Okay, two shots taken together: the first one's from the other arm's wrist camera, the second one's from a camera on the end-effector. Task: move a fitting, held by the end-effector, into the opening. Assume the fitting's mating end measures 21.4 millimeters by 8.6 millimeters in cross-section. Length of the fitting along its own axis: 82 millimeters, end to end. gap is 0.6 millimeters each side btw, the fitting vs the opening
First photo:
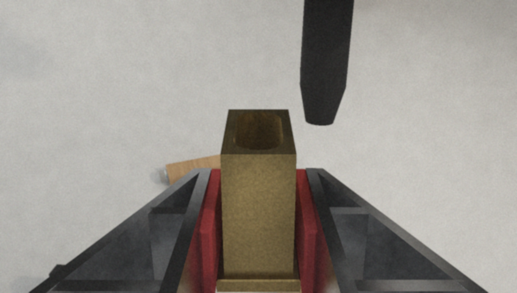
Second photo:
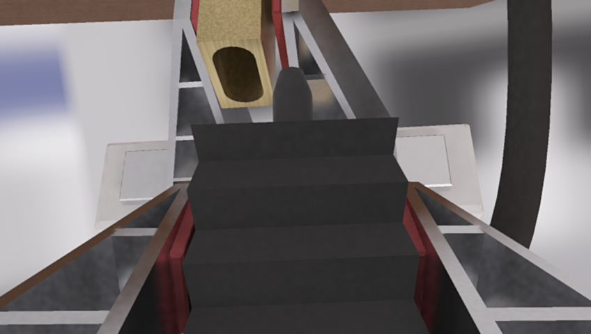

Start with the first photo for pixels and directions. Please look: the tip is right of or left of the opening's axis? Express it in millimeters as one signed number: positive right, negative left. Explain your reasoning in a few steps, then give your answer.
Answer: Tip at (318, 115), opening at (258, 129)
Gap along the axis ≈ 3.1 mm
Pushed straight in, it lands at (317, 129)
Its miss has a component of 59.5 px right
Scale that way ≈ 4.81 px/mm
Offset = 59.5 / 4.81 = 12.4 mm
Final answer: 12.4
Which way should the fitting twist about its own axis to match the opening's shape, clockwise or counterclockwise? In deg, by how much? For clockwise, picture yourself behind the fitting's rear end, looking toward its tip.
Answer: 5° counterclockwise
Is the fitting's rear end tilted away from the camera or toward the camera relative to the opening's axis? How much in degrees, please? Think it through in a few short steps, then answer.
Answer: Tip at (318, 115)
20 mm back along its center line: (326, 15)
If it were straight, that would be at (323, 15)
The difference has a component of 0.4 px away from the camera
At about 0.75 px/mm, that's 0.4 / 0.75 = 0.5 mm
Its rear end leans asin(0.5 / 20) = 1° that way, so its tip points toward the camera
Final answer: 1° away
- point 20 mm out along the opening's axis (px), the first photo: (258, 31)
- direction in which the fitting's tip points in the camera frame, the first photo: [-0.03, 0.94, 0.35]
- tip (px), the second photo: (291, 85)
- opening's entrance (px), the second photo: (239, 76)
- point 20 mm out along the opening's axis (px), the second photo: (236, 151)
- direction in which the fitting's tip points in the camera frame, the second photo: [-0.04, -0.88, 0.47]
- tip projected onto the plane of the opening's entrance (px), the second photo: (291, 74)
